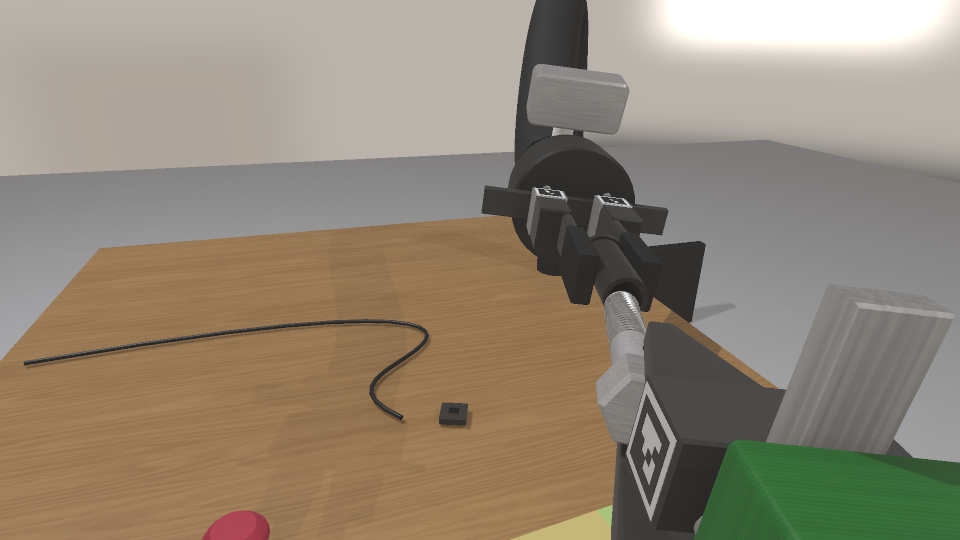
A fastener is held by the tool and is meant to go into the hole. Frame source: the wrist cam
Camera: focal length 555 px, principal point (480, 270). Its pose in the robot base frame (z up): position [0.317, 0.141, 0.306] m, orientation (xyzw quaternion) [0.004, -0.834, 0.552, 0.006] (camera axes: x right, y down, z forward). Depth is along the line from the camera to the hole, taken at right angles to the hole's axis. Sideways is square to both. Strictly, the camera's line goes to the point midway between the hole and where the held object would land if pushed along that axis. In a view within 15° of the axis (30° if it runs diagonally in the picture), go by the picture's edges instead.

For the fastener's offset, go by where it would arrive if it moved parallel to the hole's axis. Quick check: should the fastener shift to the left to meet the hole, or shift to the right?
It should shift to the right.

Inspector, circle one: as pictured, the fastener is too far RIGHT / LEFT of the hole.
Left

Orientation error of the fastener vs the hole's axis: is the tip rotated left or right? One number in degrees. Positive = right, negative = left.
5

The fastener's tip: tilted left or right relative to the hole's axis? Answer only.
right

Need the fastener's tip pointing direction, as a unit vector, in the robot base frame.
[-0.16, -0.98, -0.10]

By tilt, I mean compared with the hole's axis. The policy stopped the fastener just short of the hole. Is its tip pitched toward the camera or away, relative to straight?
Its tip is pitched away from the camera.

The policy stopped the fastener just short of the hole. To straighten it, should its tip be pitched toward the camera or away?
Its tip should be pitched toward the camera.

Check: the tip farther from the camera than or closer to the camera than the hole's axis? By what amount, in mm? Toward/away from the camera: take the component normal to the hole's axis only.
closer, 2.5 mm

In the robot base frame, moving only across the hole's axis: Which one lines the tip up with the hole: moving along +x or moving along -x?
-x

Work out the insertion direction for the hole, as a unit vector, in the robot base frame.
[0.00, -1.00, -0.02]

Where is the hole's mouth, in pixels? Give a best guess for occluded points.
(625, 298)

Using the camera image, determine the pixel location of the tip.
(620, 306)

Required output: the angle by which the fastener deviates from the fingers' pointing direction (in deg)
11 degrees

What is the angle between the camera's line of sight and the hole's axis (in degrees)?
29 degrees

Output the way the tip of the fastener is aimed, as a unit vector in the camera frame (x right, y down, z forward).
[0.16, -0.29, 0.94]

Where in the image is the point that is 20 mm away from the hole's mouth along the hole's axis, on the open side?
(640, 324)

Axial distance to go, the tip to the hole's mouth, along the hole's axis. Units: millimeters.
8.0 mm

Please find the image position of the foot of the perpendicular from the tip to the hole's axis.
(631, 308)

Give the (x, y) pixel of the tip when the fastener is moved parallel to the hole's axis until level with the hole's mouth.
(615, 296)
